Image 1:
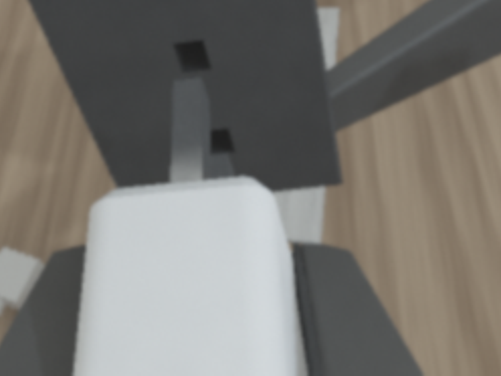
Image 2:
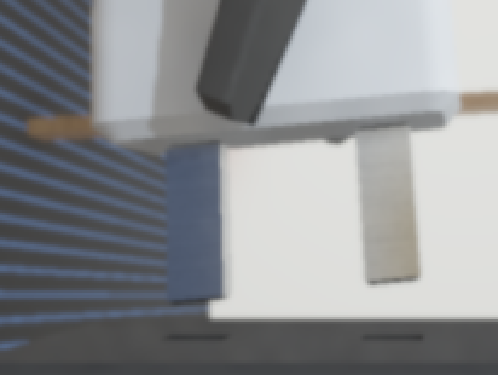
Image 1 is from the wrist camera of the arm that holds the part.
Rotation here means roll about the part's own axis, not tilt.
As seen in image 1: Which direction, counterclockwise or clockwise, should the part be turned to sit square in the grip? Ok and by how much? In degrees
clockwise, 11.1°
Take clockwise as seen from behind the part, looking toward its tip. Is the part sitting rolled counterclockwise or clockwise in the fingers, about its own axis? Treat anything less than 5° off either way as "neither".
counterclockwise
